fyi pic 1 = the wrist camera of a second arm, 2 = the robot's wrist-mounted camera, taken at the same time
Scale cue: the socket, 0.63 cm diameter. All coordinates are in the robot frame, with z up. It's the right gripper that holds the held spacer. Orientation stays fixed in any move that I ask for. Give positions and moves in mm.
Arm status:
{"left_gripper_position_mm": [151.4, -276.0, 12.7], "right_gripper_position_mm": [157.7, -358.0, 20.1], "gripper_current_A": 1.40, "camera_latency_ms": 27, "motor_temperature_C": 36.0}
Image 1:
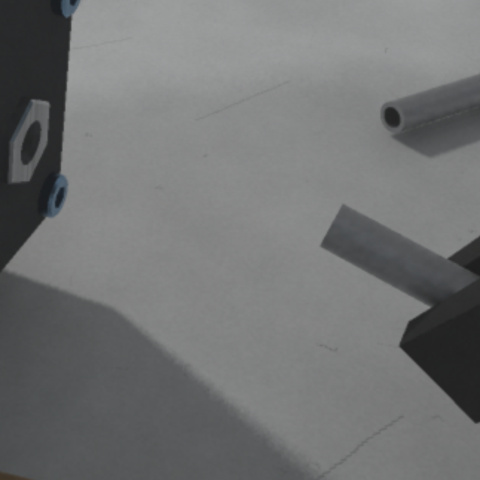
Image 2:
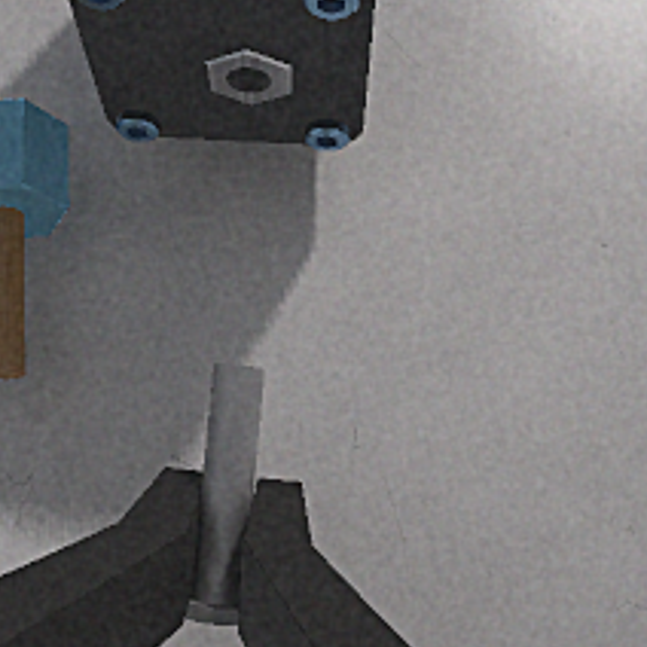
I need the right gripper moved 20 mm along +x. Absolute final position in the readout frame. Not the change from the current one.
[177.7, -358.0, 20.1]
